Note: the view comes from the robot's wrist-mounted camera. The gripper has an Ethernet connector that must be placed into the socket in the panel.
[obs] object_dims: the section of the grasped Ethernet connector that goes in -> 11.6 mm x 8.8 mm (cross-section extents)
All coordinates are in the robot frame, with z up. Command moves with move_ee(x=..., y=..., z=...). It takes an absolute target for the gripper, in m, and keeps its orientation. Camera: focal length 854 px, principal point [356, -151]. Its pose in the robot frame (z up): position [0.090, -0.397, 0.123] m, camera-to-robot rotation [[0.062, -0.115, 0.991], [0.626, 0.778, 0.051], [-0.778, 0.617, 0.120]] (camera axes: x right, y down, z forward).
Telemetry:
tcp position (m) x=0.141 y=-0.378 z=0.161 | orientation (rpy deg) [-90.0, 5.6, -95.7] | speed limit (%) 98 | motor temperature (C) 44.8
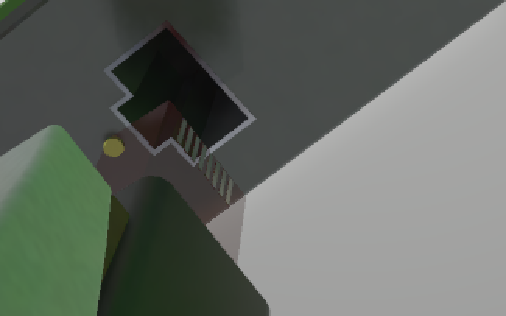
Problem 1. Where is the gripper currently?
x=0.141 y=-0.378 z=0.161
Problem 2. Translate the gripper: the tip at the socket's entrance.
move_ee(x=0.148, y=-0.382, z=0.160)
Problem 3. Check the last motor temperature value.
44.8 C
